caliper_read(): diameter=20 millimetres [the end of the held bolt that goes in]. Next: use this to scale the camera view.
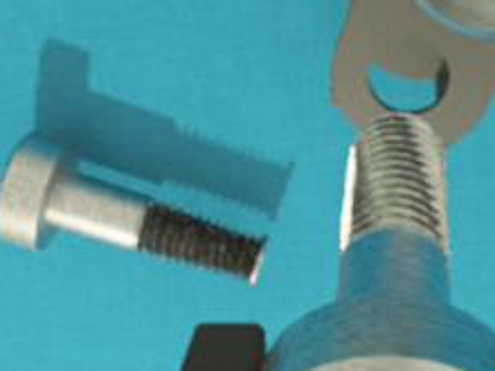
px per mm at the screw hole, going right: 4.0
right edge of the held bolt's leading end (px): (440,153)
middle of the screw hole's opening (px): (408,77)
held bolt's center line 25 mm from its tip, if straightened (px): (392,211)
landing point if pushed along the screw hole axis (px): (403,77)
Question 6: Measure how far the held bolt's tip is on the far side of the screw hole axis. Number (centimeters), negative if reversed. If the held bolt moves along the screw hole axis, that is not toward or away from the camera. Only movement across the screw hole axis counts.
0.01
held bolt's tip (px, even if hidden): (397,151)
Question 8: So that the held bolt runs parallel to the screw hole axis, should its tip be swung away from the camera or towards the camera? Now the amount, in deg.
3° away
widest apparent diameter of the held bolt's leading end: 85 px
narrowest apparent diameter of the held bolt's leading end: 74 px
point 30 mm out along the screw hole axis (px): (404,129)
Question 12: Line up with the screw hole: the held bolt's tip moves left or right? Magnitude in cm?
0.12 cm right
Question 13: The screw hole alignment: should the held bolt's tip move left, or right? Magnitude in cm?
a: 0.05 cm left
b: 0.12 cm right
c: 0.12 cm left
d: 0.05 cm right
b
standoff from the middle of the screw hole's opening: 4.07 cm
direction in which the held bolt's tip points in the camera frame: [0.02, -0.63, 0.78]
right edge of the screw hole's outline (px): (449,80)
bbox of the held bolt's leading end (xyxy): [355, 112, 440, 187]
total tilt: 4°
